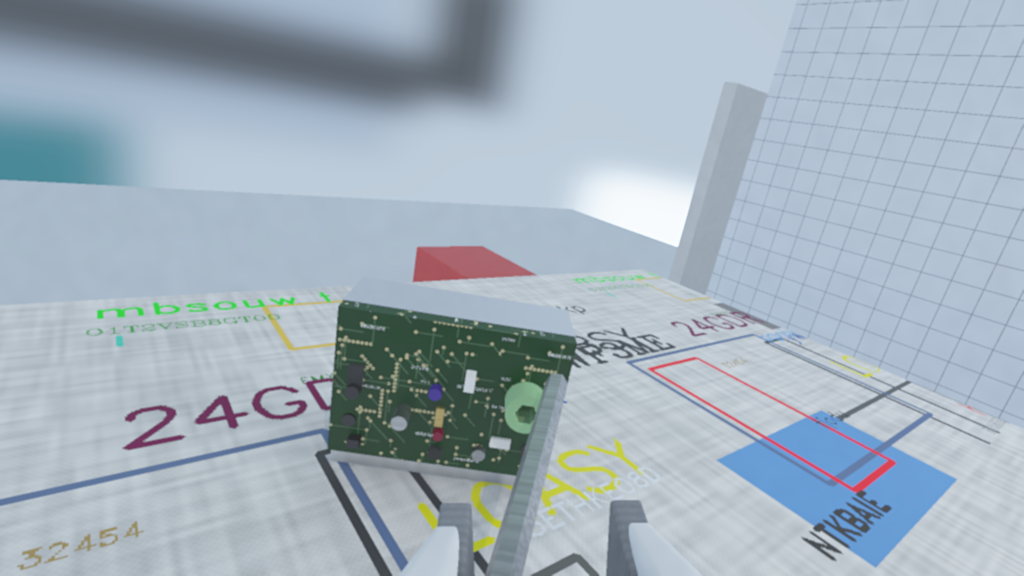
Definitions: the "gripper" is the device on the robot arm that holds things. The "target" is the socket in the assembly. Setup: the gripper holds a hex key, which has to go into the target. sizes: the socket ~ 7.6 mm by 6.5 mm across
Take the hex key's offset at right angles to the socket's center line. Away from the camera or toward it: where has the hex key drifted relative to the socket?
Toward it
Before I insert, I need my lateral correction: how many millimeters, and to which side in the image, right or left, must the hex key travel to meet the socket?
11.0 mm, left
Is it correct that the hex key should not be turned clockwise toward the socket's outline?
No
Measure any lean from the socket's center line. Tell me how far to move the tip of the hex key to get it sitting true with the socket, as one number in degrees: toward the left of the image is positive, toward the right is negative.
14°
